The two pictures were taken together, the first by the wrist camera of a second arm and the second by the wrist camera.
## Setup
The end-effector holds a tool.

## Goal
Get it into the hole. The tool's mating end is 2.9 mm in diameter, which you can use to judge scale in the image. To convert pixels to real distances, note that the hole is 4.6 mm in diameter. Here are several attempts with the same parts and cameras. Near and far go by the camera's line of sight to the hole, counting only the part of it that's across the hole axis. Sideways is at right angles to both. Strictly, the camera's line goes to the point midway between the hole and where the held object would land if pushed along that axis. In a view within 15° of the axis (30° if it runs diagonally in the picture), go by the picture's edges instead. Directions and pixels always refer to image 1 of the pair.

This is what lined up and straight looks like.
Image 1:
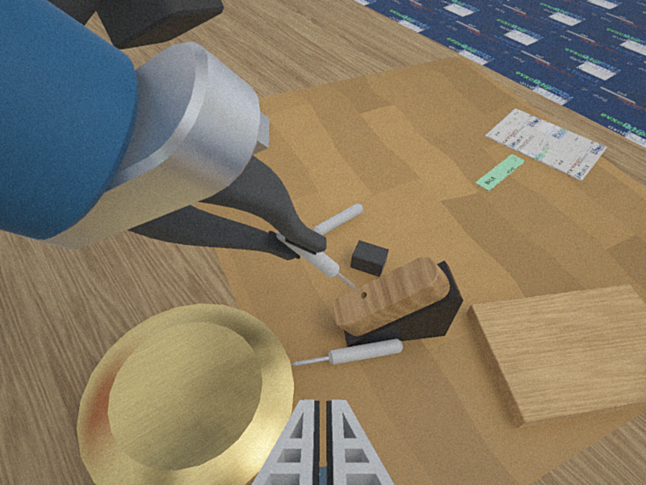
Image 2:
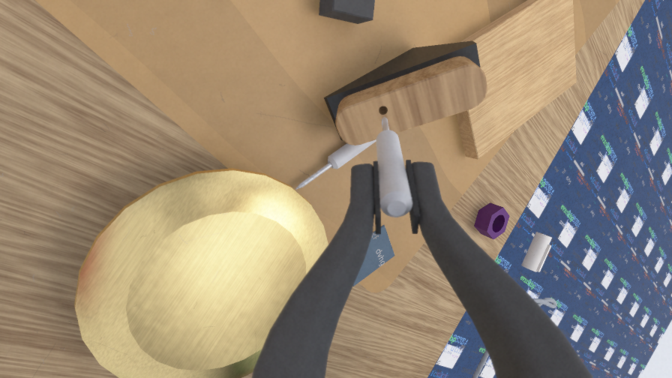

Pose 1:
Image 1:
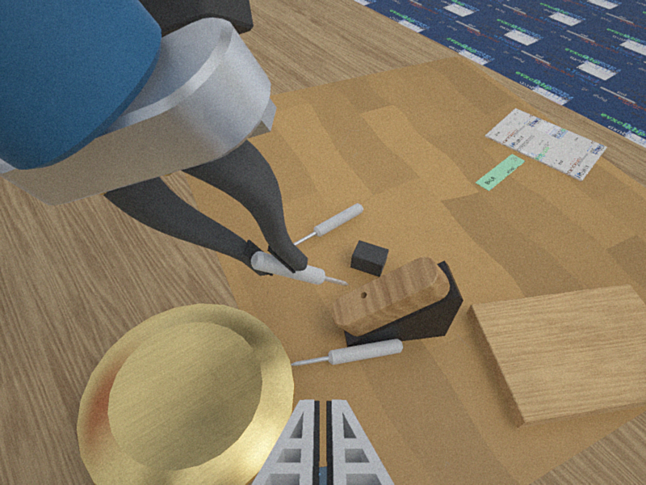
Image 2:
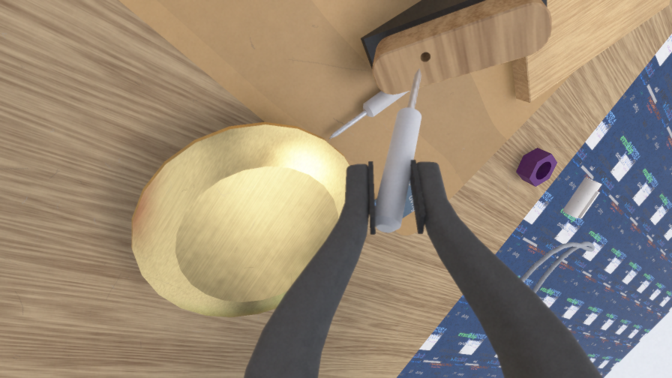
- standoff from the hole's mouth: 14.8 mm
